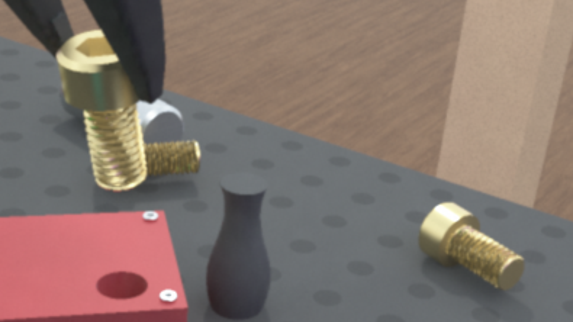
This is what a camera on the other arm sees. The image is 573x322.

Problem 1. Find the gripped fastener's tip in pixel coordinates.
(121, 177)
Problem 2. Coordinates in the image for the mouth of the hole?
(122, 285)
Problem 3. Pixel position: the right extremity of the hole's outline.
(148, 284)
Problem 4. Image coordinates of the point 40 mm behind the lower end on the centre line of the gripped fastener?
(102, 58)
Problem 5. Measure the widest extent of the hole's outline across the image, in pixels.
52 px
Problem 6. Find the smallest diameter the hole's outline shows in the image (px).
28 px
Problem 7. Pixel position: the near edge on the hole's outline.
(122, 299)
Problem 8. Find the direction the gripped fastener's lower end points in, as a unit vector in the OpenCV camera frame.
[0.02, 0.78, 0.62]
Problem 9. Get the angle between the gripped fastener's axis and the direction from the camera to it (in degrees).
58°
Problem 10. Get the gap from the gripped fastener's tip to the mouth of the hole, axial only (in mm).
39.5 mm
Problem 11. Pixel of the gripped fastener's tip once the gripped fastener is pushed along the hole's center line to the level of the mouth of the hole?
(122, 284)
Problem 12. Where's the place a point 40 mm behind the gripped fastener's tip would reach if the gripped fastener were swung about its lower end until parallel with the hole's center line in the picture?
(119, 52)
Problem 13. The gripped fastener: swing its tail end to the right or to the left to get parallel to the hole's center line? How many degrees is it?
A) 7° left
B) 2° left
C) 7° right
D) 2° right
C
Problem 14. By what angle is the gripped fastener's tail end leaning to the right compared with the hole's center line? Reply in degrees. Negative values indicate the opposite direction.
-7
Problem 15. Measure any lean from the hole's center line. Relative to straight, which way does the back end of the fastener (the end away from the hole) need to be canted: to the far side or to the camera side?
Far side
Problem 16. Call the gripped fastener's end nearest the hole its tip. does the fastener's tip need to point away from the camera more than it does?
no
